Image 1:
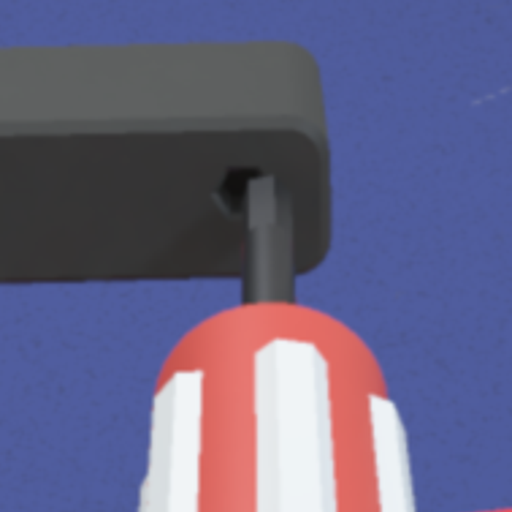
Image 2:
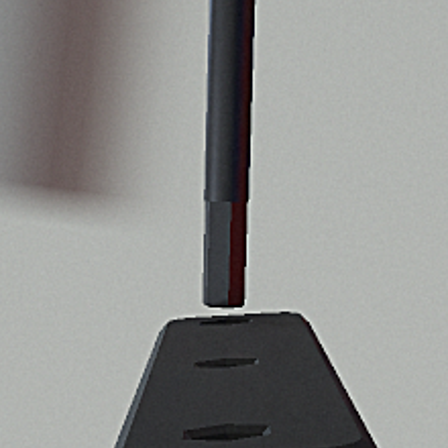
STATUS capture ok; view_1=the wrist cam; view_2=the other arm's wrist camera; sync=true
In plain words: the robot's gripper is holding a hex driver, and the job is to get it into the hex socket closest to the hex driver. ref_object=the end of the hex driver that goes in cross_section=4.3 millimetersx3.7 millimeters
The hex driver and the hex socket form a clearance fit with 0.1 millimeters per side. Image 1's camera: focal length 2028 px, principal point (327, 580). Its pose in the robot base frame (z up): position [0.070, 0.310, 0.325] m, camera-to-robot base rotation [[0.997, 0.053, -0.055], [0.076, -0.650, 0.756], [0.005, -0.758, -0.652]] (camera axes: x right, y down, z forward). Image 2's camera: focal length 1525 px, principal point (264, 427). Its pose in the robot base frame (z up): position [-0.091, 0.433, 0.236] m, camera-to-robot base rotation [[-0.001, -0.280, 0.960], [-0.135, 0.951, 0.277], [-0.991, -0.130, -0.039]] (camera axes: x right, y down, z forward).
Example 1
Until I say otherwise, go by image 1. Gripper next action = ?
Tilt the hex driver's back end 5° toward the camera, pivoting on its tip. Roll it 12° clockwise, as seen from its back end. Move the hex driver 2.0 mm left. Then push it straight in.
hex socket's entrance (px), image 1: (243, 193)
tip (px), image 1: (266, 196)
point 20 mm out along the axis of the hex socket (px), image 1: (243, 277)
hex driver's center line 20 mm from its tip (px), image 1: (268, 304)
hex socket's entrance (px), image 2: (225, 322)
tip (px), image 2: (223, 306)
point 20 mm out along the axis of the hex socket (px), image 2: (211, 107)
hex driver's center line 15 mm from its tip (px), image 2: (227, 147)
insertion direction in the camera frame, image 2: [0.06, 0.98, 0.17]
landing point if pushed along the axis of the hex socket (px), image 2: (224, 320)
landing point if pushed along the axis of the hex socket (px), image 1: (266, 191)
